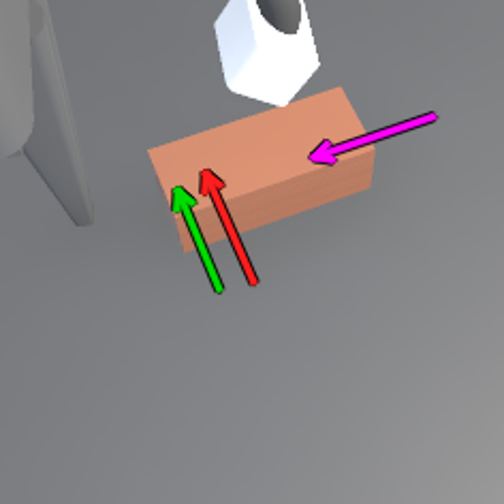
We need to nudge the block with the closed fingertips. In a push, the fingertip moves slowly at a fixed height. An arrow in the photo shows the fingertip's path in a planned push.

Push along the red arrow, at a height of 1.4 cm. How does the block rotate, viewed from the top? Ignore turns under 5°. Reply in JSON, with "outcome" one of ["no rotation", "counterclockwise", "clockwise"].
{"outcome": "clockwise"}
